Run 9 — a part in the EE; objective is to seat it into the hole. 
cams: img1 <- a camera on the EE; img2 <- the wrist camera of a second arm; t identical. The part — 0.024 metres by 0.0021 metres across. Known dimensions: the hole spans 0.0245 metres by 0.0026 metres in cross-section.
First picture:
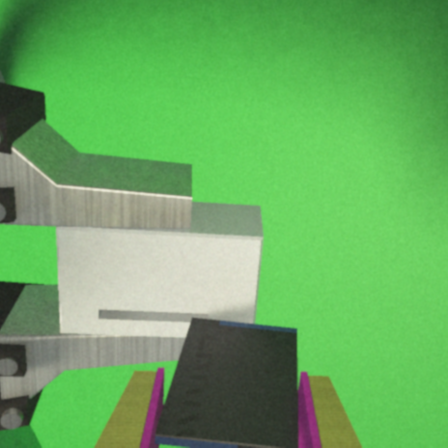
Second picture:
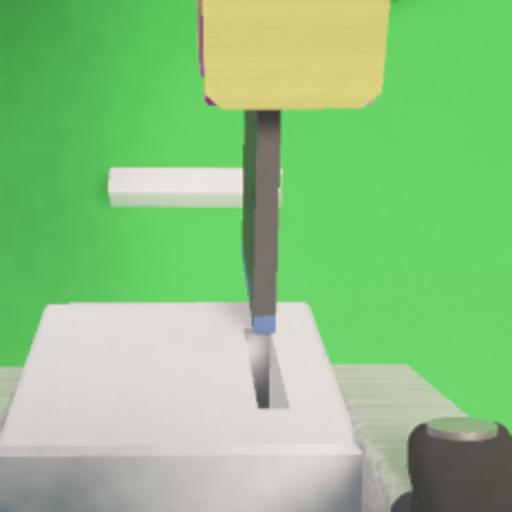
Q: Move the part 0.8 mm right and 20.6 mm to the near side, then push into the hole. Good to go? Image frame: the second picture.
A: Not yet. Tilt the part's tail end 6 degrees to the far side, pivoting on its leading end. Then make that move, and push it straight in.
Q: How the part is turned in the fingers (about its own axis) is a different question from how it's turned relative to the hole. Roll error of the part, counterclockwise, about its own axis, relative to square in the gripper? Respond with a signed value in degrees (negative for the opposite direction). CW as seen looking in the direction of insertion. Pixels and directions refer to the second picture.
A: 0
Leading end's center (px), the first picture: (244, 326)
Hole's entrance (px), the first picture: (153, 316)
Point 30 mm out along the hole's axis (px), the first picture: (124, 426)
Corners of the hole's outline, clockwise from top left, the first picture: (98, 309), (208, 313), (207, 323), (98, 319)
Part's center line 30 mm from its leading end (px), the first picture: (227, 437)
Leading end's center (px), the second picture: (257, 291)
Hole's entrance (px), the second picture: (264, 365)
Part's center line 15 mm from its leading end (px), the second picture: (260, 141)
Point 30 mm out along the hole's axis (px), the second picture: (270, 0)
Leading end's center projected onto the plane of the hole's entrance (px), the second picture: (257, 307)
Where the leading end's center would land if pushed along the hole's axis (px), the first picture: (244, 321)
